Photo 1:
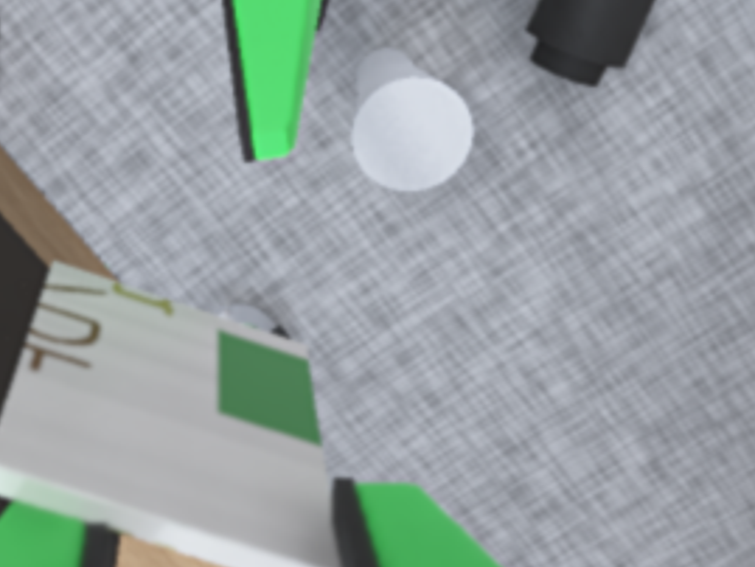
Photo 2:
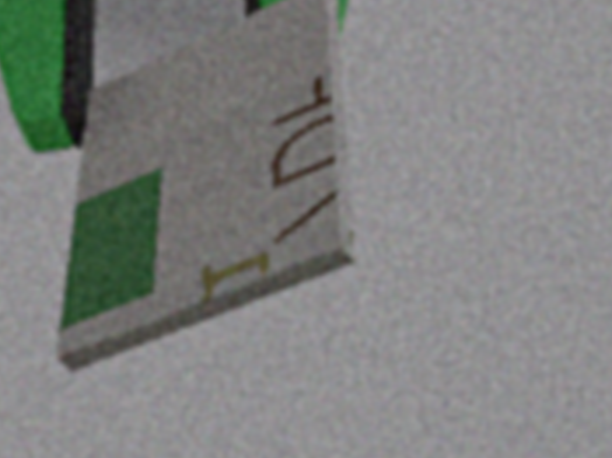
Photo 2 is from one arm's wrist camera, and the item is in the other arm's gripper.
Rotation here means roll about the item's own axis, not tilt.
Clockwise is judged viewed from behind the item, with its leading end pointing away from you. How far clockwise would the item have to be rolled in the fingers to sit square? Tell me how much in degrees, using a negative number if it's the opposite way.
-19
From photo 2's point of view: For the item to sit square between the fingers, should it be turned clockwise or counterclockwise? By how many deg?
19 degrees clockwise
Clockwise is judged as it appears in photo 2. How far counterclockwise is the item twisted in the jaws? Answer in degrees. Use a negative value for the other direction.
19
